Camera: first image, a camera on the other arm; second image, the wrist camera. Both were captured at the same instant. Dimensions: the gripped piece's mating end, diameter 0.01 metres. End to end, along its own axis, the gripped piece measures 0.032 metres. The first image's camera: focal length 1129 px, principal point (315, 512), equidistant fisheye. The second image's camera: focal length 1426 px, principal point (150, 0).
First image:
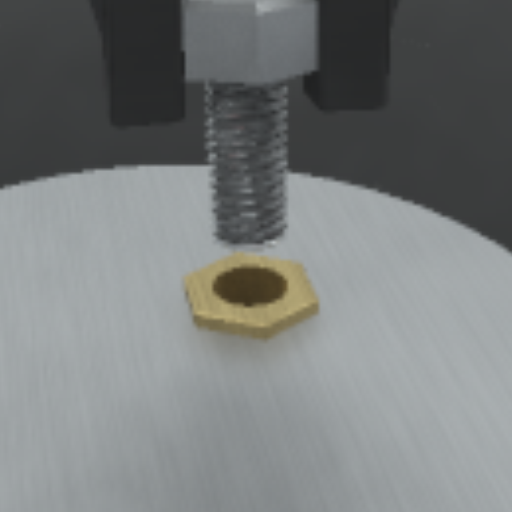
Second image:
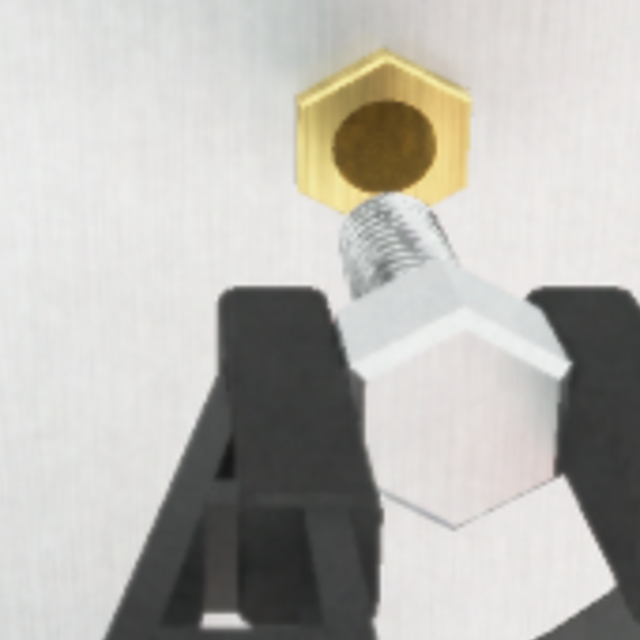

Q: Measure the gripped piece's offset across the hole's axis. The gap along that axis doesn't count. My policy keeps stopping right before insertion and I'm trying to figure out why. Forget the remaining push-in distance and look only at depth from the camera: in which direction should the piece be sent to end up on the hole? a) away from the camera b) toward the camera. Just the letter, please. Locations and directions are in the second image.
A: b
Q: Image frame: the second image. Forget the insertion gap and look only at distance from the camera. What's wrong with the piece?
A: Too far from the camera.
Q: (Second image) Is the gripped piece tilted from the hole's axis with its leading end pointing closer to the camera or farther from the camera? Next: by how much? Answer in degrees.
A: Farther, 6°
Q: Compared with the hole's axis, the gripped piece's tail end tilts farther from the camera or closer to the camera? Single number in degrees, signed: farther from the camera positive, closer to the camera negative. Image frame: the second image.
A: -6
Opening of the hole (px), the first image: (250, 285)
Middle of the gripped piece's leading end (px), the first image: (249, 236)
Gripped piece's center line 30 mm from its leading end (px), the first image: (243, 8)
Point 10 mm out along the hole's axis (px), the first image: (250, 222)
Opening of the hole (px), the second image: (384, 148)
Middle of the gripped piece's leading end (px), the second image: (389, 239)
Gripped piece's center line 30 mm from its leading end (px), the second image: (454, 412)
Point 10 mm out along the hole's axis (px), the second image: (401, 197)
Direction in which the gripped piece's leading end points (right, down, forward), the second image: [0.00, -0.25, 0.97]
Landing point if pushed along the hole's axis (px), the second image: (372, 186)
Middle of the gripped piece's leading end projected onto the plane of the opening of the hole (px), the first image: (249, 303)
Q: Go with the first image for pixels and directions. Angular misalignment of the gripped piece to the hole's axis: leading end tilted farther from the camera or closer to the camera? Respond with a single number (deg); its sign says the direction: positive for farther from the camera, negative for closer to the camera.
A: -6
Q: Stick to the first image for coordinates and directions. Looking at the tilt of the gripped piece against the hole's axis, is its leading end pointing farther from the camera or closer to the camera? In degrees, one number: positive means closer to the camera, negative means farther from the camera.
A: 6
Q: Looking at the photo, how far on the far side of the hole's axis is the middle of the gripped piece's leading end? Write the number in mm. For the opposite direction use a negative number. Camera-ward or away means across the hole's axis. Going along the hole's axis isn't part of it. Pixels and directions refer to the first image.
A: -4.4
